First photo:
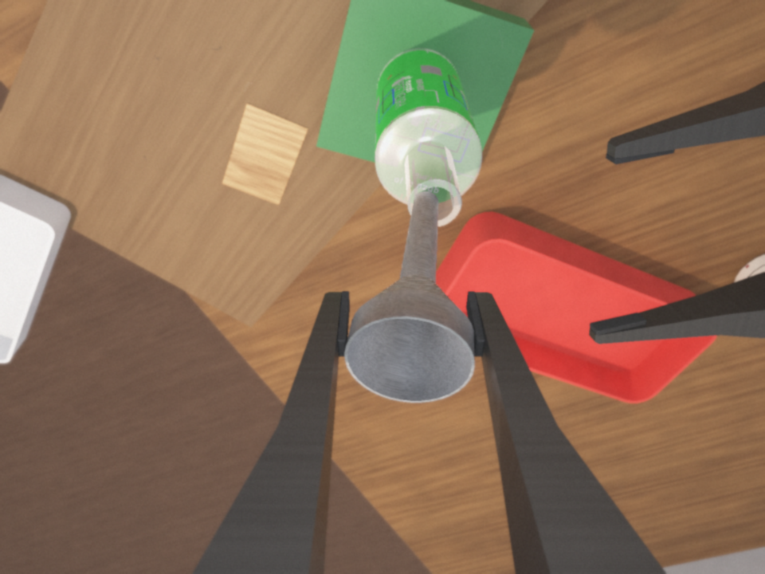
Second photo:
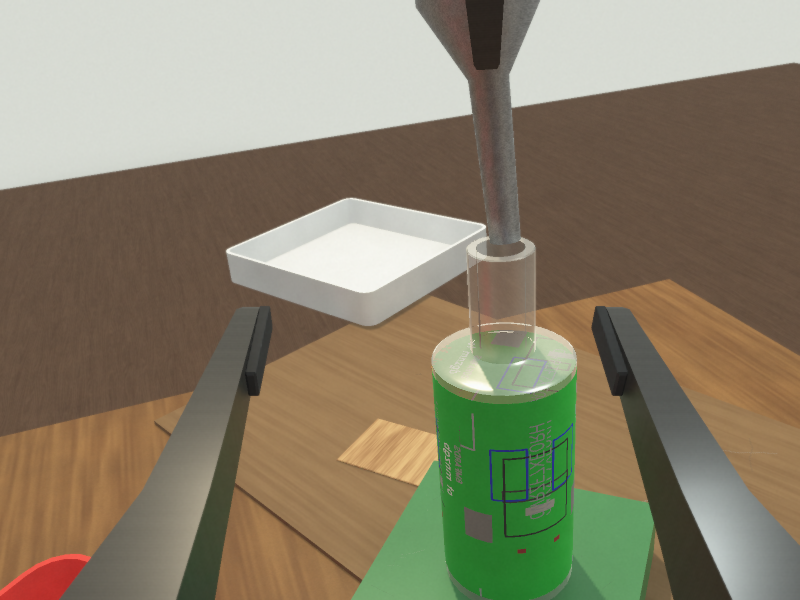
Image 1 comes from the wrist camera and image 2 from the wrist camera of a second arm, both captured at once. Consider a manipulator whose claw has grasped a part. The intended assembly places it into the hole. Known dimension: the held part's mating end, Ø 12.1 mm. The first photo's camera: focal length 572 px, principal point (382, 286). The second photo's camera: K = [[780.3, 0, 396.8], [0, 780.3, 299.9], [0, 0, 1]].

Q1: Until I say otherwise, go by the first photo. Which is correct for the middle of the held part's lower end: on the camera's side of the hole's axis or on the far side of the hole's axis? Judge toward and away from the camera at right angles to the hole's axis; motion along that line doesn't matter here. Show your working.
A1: The first photo: leading end at (426, 202), hole at (434, 204)
The second photo: leading end at (505, 240), hole at (500, 247)
Let g be the gap along the axis, d the offset away from the first photo's camera, and s the offset to the right in the first photo
s ≈ -3.2 mm
In the first photo it looks -1.4 mm out along the axis: 0.5 g + 0.87 d + 0.01 s = -1.4
In the second photo it looks 2.1 mm out along the axis: 0.92 g - 0.06 d - 0.38 s = 2.1
Solving: g = 0.8 mm, d = -2.0 mm
Answer: camera's side
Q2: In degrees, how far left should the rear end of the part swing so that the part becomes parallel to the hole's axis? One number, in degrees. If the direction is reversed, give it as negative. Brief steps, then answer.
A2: Leading end at (426, 202)
50 mm back along its center line: (416, 288)
If it were straight, that would be at (435, 279)
The difference has a component of 19.9 px left
At about 3.12 px/mm, that's 19.9 / 3.12 = 6.4 mm
Its rear end leans asin(6.4 / 50) = 7° that way, so its leading end points right
Answer: -7
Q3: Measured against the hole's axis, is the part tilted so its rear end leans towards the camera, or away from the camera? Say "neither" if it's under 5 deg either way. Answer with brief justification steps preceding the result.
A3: Leading end at (426, 202)
50 mm back along its center line: (416, 288)
If it were straight, that would be at (435, 279)
The difference has a component of 7.2 px away from the camera
At about 2.47 px/mm, that's 7.2 / 2.47 = 2.9 mm
Its rear end leans asin(2.9 / 50) = 3° that way, so its leading end points towards the camera
Answer: neither
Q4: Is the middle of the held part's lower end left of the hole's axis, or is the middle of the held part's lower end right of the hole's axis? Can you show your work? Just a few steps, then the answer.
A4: Leading end at (426, 202), hole at (434, 204)
Gap along the axis ≈ 0.8 mm
Pushed straight in, it lands at (425, 200)
Its miss has a component of 8.3 px left
Scale that way ≈ 2.58 px/mm
Offset = 8.3 / 2.58 = 3.2 mm
Answer: left
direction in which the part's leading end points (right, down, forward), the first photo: [0.12, -0.67, 0.74]
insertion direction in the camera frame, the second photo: [0.08, 0.90, 0.43]
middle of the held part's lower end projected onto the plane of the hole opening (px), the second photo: (505, 242)
